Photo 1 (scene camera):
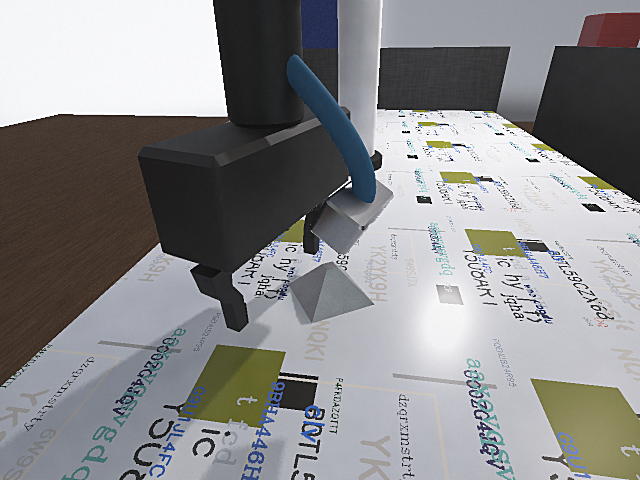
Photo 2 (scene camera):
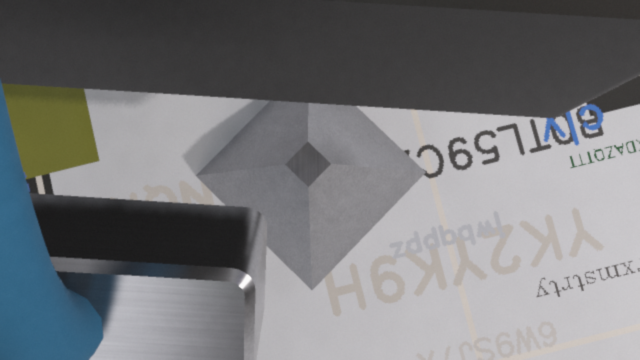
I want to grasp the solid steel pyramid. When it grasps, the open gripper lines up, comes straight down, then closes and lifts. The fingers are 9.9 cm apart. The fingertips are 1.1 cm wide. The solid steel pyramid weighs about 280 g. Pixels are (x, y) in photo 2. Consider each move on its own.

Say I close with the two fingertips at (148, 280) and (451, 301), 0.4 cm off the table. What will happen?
A finger catches its edge, and pushes it aside.

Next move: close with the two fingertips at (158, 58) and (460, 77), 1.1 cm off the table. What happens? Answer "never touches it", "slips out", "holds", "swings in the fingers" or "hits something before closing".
never touches it

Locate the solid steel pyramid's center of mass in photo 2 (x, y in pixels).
(309, 171)
